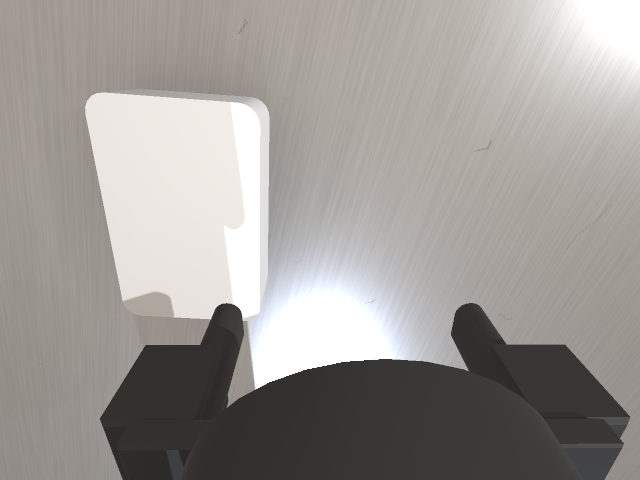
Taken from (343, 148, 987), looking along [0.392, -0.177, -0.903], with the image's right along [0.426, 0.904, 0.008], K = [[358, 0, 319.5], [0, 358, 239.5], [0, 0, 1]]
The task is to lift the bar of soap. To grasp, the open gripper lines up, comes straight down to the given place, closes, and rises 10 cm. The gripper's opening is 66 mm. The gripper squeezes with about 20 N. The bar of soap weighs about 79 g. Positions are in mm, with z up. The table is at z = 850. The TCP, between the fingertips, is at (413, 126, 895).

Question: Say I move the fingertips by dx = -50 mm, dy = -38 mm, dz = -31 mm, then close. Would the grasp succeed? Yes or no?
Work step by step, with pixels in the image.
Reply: Open fingertips: (98, 202) and (282, 202)
Their height above the table: 14 mm
Way in: clear.
The fingers overlap it by 9 mm from their tips.
Width at the pads: 52 mm
Once gripped, the pads press on it head-on.
Weight: about 79 g
Center of mass: (194, 211), 4 mm horizontally from the middle of where it's gripped
The pads can hold that.
Answer: Yes

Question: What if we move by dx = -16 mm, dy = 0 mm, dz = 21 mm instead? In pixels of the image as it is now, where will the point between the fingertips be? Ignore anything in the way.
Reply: (329, 327)

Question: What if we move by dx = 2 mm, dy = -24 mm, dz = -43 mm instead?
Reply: (292, 281)

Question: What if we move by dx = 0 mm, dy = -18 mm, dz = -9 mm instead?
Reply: (298, 321)

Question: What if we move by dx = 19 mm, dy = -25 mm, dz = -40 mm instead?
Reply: (306, 315)
